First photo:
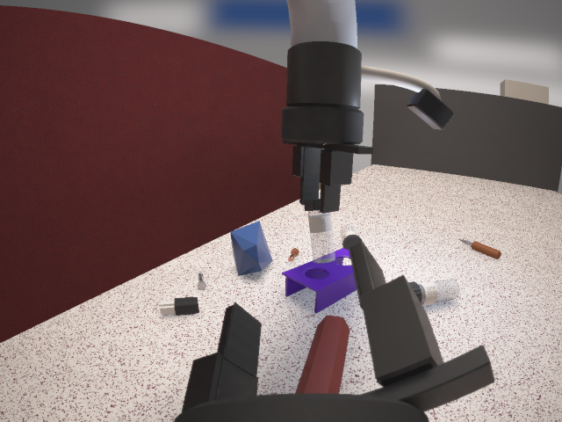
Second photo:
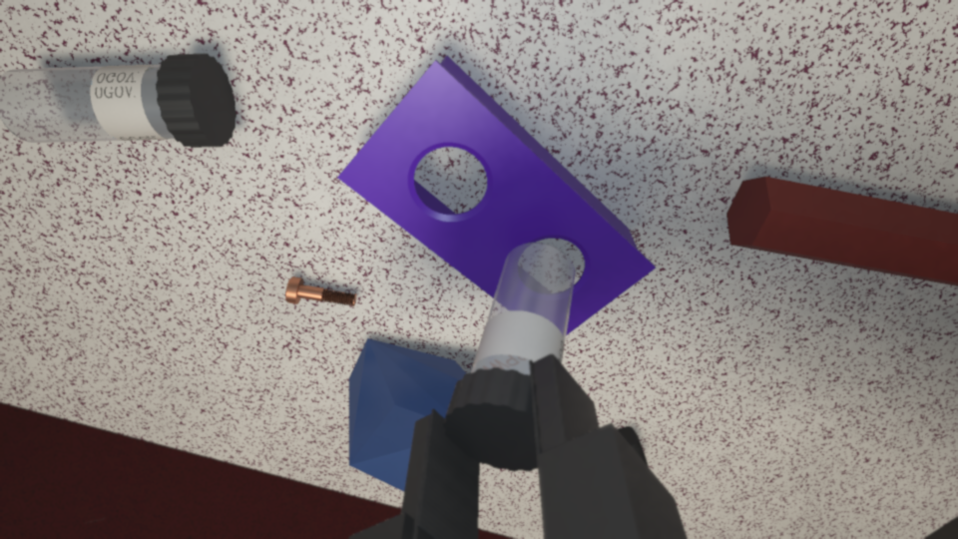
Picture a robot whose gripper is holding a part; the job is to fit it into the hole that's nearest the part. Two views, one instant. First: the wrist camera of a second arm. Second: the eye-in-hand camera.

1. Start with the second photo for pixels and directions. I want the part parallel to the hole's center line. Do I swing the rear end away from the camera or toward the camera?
Toward

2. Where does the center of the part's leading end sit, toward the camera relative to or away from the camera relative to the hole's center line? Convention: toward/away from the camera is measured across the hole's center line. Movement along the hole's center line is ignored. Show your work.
The second photo: leading end at [539, 268], hole at [551, 269]
The first photo: leading end at [324, 260], hole at [316, 273]
Let g be the gap along the axis, d the offset away from the second photo's camera, and s the offset to the right in the second photo
s ≈ -3.8 mm
In the second photo it looks -0.7 mm out along the axis: 0.55 g + 0.84 d + 0.02 s = -0.7
In the first photo it looks 13.1 mm out along the axis: 0.89 g - 0.11 d - 0.44 s = 13.1
Solving: g = 11.8 mm, d = -8.5 mm
Final answer: Toward

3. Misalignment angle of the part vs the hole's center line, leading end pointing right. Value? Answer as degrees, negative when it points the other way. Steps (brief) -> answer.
Leading end at [539, 268]
50 mm back along its center line: [511, 391]
If it were straight, that would be at [554, 375]
The difference has a component of 45.9 px left
At about 3.88 px/mm, that's 45.9 / 3.88 = 11.8 mm
Its rear end leans asin(11.8 / 50) = 14° that way, so its leading end points right
Final answer: +14
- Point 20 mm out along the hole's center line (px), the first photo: [317, 255]
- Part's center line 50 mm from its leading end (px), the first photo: [319, 213]
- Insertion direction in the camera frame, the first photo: [-0.03, 0.96, 0.27]
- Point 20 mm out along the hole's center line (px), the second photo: [556, 302]
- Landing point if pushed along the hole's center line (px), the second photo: [537, 250]
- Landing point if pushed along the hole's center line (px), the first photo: [323, 270]

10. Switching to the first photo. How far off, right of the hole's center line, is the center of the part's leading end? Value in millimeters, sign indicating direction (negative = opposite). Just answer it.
+7.2
